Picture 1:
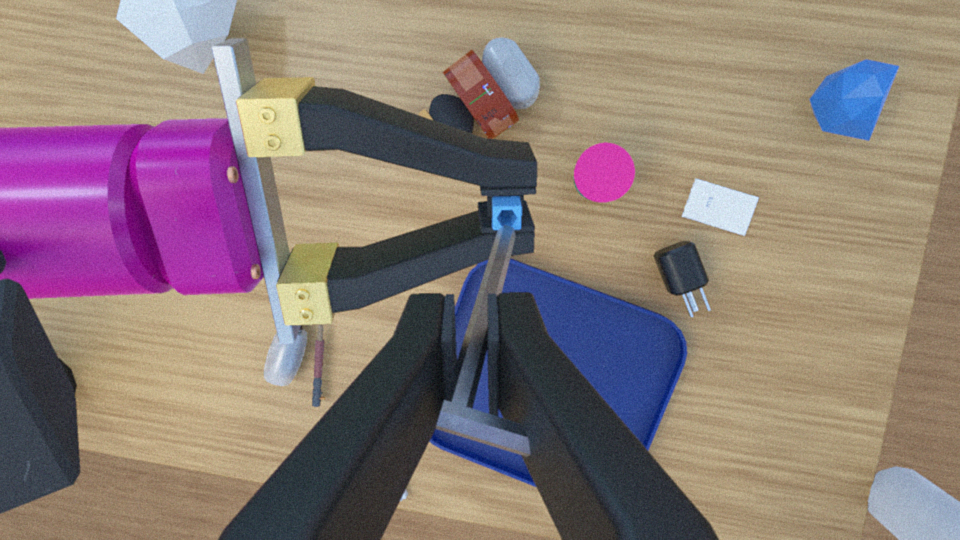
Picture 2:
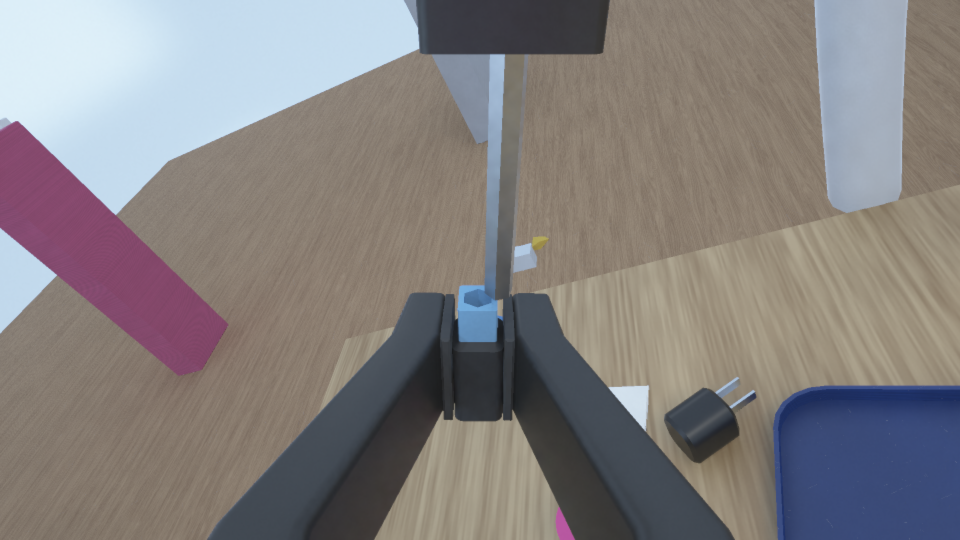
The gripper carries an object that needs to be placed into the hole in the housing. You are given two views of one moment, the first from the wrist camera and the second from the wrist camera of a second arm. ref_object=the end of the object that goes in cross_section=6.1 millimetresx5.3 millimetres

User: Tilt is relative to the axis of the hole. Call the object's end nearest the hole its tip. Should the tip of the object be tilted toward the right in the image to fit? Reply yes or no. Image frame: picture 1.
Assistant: no
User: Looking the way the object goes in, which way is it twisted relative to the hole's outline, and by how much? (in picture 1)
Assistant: Clockwise, 15°
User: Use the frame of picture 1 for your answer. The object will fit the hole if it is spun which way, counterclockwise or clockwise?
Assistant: counterclockwise
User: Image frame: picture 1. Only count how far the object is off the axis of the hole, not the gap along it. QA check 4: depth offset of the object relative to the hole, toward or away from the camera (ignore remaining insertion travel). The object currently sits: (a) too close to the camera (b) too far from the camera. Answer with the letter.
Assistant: b
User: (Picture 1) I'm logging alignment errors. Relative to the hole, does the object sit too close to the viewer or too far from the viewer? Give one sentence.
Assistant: It sits too far from the viewer.
